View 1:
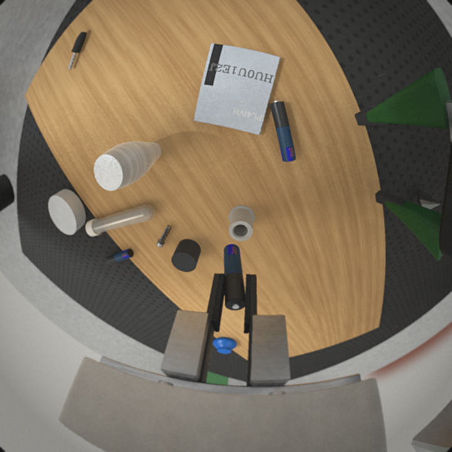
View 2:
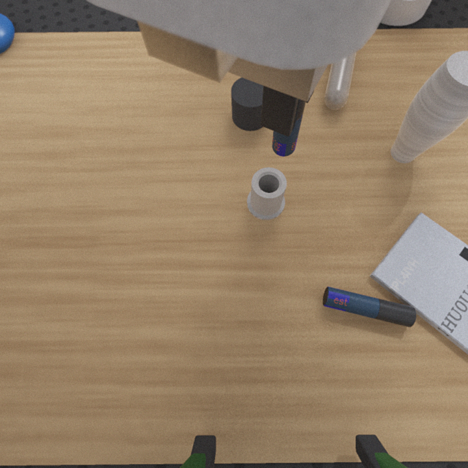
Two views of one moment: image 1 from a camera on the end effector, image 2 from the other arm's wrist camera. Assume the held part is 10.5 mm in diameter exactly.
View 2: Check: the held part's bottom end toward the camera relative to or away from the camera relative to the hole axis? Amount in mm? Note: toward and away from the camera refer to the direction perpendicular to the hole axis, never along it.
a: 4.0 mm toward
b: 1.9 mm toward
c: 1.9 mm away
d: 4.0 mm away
d

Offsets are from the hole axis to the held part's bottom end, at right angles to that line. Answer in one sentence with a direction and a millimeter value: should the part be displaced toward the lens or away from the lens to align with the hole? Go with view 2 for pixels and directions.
It should be displaced 4.0 mm toward the lens.

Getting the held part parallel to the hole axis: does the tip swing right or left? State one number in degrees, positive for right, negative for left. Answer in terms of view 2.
-1.7

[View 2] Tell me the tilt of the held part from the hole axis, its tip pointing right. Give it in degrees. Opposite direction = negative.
1.7

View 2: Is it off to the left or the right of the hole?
right

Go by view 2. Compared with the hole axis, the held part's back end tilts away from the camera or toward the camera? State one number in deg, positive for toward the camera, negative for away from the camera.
6.8
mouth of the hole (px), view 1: (240, 231)
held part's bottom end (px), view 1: (231, 250)
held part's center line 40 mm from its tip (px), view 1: (235, 298)
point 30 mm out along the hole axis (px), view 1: (238, 256)
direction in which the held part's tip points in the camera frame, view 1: [-0.02, -0.51, 0.86]
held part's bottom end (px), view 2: (283, 146)
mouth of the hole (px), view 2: (269, 182)
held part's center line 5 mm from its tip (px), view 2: (284, 140)
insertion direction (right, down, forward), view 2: [0.00, 0.34, 0.94]
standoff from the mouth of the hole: 26.4 mm
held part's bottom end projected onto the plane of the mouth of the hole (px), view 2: (277, 177)
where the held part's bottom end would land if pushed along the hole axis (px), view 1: (234, 228)
